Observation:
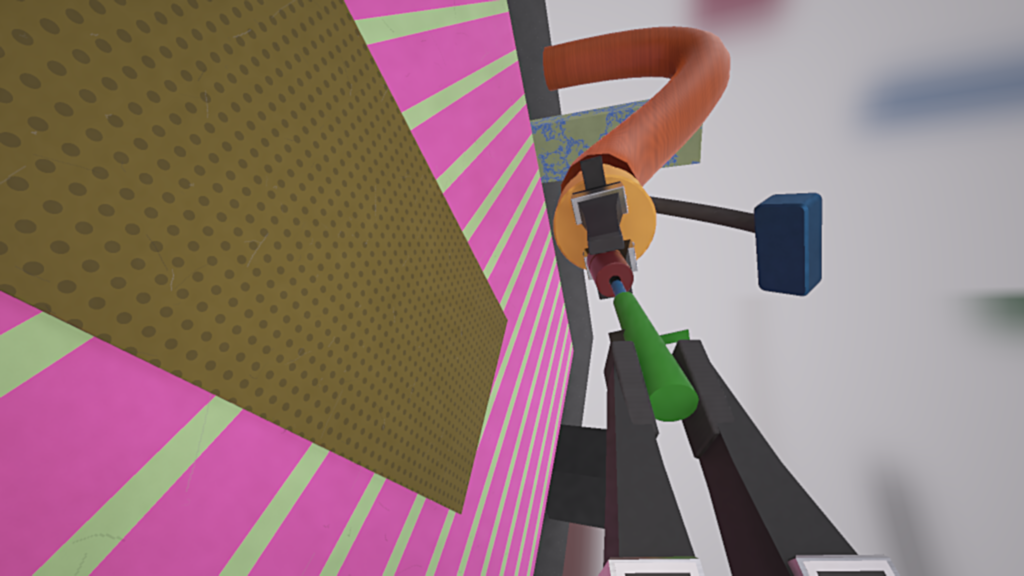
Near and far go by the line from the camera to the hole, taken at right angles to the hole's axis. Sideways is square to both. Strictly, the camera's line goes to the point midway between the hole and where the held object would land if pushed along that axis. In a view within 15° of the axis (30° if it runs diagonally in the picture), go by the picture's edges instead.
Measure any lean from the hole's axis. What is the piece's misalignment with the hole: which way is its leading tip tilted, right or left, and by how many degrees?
Right, 2 degrees

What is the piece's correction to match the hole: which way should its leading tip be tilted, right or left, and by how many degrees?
Left, 2 degrees

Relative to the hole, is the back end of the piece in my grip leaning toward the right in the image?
No

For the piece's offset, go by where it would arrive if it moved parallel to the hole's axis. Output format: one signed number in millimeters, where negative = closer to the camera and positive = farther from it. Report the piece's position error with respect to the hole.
-4.3

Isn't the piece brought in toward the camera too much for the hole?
Yes
